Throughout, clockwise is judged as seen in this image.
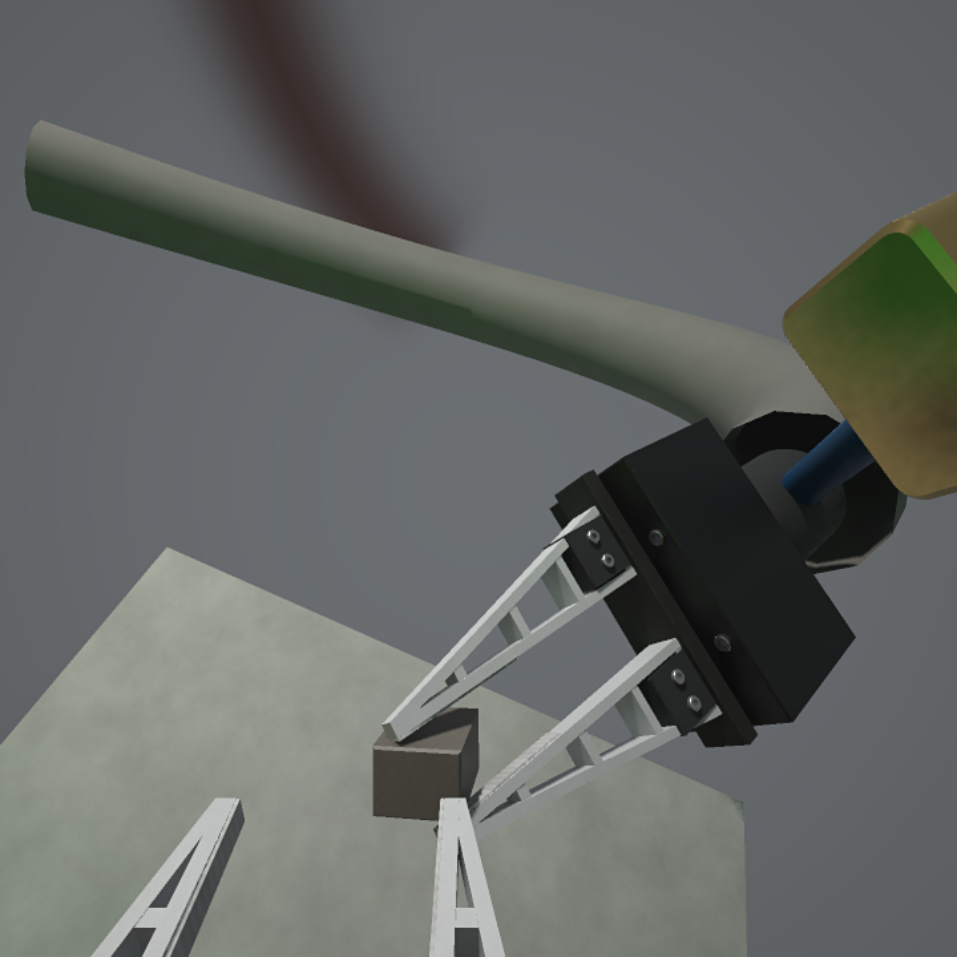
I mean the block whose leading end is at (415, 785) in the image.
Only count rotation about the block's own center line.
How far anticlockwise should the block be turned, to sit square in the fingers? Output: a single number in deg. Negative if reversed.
30
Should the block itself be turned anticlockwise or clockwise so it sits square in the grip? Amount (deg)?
30° anticlockwise
